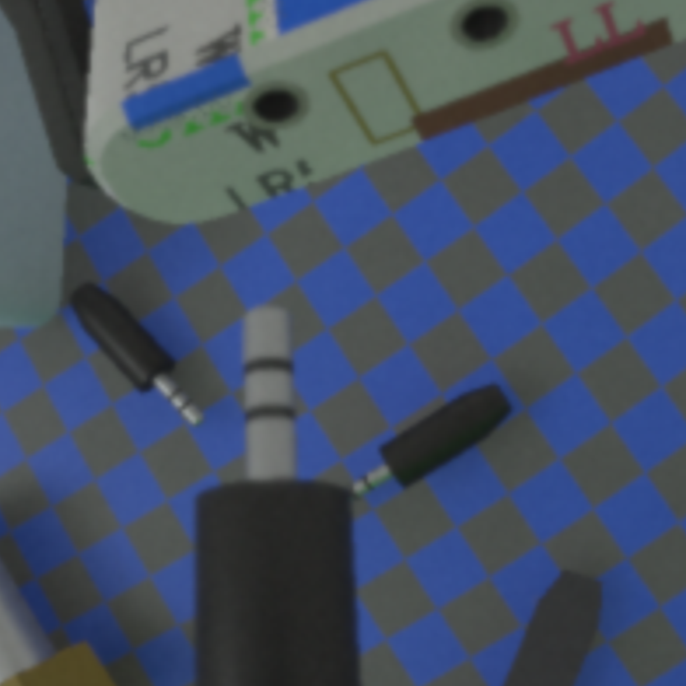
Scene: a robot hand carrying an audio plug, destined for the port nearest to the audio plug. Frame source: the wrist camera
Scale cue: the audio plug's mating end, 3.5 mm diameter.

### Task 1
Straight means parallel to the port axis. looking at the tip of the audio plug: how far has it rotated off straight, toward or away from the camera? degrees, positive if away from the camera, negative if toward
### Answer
-10.9°

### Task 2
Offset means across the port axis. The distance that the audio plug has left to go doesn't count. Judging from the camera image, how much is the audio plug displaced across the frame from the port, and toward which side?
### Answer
2.1 mm toward the left

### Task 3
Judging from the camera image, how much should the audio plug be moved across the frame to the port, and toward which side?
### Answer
2.1 mm toward the right

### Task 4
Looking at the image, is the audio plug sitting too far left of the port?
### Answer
Yes

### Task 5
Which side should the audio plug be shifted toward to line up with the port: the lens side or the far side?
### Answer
the far side

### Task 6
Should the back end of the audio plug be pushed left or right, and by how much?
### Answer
Right, 2.5°
